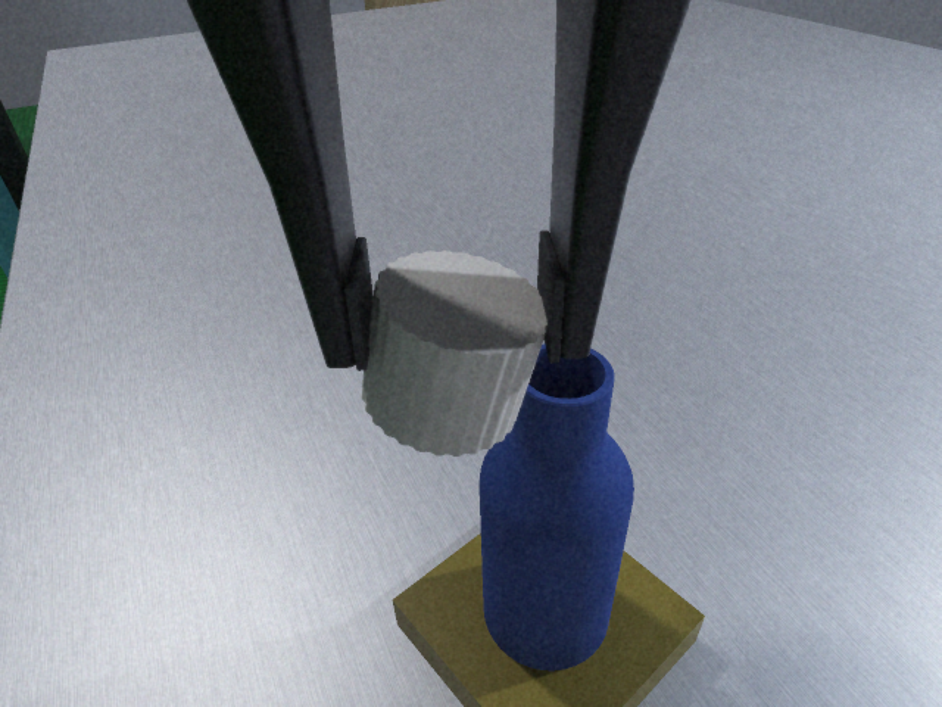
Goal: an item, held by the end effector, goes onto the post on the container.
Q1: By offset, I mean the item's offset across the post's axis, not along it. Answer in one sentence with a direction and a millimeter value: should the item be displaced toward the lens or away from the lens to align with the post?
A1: It should be displaced 28.5 mm away from the lens.

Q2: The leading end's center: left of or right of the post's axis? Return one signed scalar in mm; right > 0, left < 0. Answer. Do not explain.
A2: -25.1

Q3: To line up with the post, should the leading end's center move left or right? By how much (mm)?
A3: Right, 25.1 mm

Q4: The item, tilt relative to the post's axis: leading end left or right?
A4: Left

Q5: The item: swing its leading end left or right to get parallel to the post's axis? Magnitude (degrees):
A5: Right, 13°
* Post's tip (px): [564, 371]
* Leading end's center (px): [440, 396]
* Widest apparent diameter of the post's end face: 96 px
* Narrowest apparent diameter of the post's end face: 61 px
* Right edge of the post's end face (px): [612, 371]
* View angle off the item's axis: 48°

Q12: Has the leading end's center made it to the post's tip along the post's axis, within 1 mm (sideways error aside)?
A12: No
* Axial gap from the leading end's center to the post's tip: 17.6 mm
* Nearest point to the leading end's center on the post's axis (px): [569, 308]
